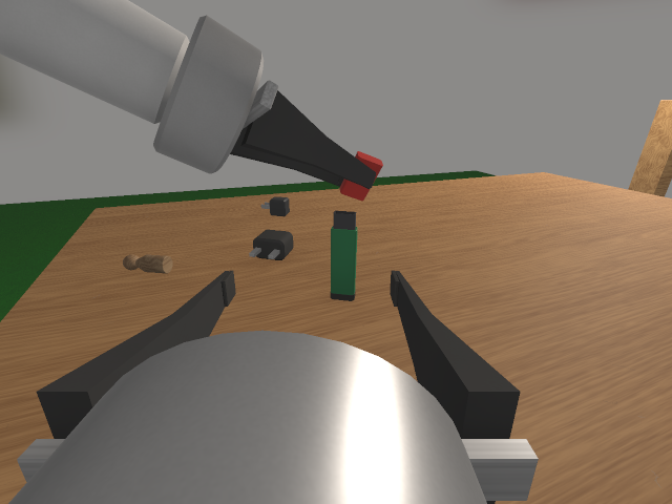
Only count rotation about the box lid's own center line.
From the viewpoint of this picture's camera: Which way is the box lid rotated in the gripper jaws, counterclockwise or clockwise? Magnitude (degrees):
17° clockwise
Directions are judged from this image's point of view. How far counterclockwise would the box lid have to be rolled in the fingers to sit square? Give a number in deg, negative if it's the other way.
17
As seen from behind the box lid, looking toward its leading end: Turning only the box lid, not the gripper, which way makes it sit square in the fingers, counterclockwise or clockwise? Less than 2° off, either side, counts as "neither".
Counterclockwise
